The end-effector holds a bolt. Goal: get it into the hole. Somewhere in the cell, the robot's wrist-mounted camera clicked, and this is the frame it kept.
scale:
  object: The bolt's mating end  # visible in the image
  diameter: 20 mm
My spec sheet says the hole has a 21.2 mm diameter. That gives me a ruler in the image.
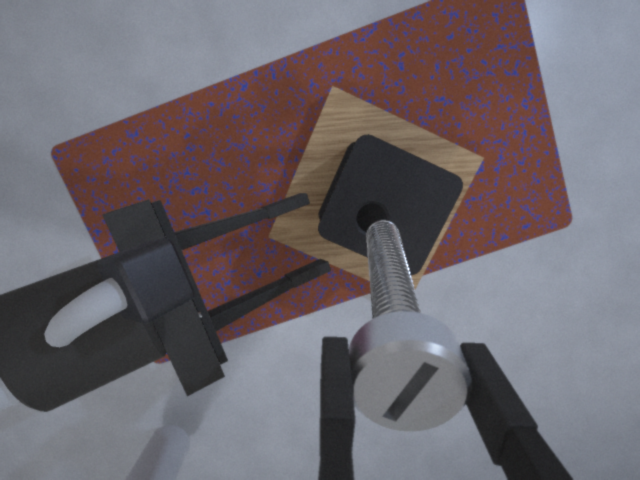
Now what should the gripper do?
Swing the bolt's rear end 5 degrees right and 13 degrees up in the image, pivoting on its tip. Move the bolt 2 mm left and 4 mm up in the image. Then guide it straight in.
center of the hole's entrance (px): x=371, y=218
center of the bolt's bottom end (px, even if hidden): x=382, y=234
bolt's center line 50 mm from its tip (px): x=389, y=276
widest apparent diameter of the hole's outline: 30 px
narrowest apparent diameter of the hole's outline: 29 px
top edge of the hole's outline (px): x=372, y=203
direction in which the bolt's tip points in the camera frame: [0.09, -0.42, 0.90]
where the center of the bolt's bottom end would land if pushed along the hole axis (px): x=373, y=224
